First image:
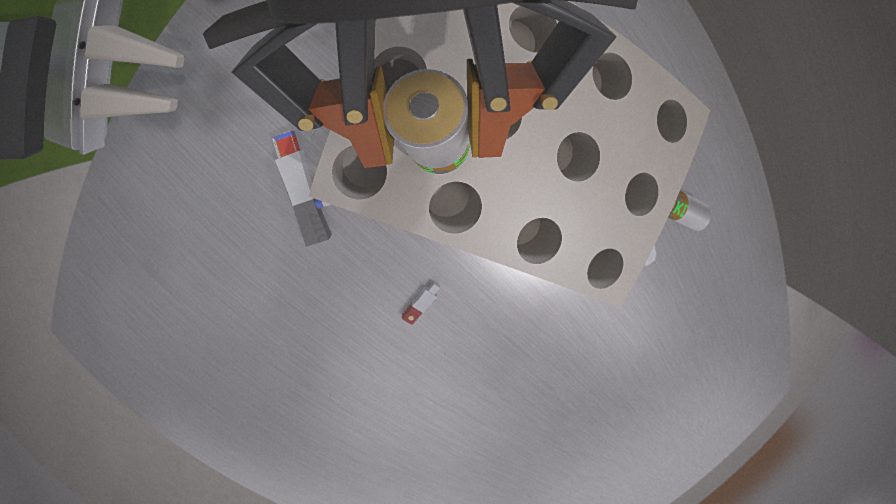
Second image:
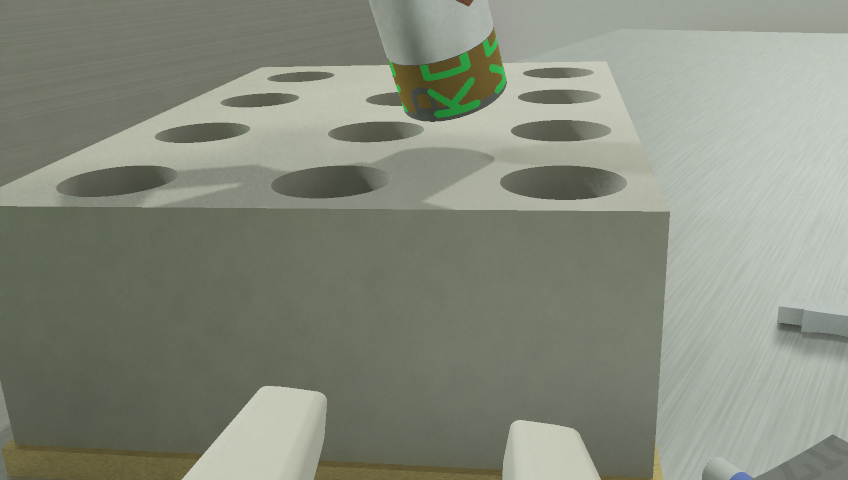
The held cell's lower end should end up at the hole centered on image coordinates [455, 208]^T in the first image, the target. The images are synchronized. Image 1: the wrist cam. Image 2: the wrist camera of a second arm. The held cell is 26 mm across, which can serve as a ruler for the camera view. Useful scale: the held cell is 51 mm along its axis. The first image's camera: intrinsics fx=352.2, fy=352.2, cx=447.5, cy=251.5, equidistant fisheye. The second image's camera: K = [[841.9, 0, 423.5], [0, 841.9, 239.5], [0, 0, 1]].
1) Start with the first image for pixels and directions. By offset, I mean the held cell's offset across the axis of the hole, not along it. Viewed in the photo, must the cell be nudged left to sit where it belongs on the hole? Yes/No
No
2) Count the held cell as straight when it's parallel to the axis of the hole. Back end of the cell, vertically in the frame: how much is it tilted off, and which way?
17°, up
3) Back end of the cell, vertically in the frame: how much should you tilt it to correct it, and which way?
17°, down
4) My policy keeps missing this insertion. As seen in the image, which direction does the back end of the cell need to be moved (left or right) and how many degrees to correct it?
Right, 11 degrees
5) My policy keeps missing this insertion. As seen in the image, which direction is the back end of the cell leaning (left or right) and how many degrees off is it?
Left, 11 degrees
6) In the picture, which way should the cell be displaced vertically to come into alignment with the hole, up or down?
Down
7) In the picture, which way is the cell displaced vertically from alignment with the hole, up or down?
Up
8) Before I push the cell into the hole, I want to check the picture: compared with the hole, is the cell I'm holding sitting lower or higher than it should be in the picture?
higher
